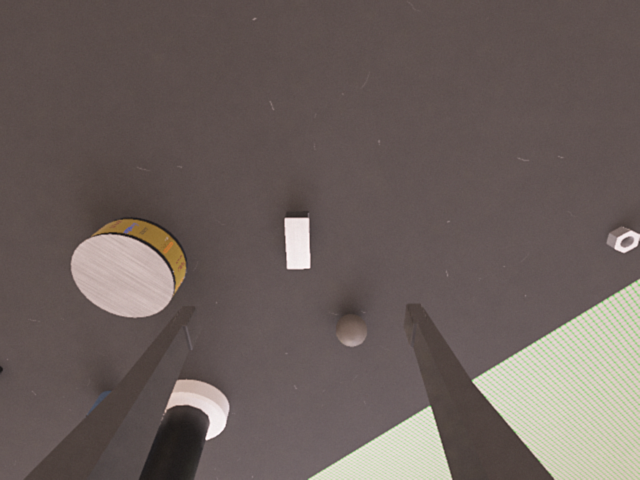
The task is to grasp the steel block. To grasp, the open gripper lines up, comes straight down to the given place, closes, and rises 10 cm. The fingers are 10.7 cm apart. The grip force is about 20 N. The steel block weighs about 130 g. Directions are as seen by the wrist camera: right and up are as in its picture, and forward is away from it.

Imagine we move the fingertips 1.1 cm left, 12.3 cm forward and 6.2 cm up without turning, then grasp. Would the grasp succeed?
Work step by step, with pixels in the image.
Open fingertips: (236, 216) and (357, 214)
Their height above the table: 0.3 cm
Way in: clear.
The fingers overlap it by 1.3 cm from their tips.
Width at the pads: 1.9 cm
Once gripped, the pads press on it head-on.
Weight: about 130 g
Center of mass: (298, 240), 2.2 cm horizontally from the middle of where it's gripped
The pads can hold that.
Answer: Yes.
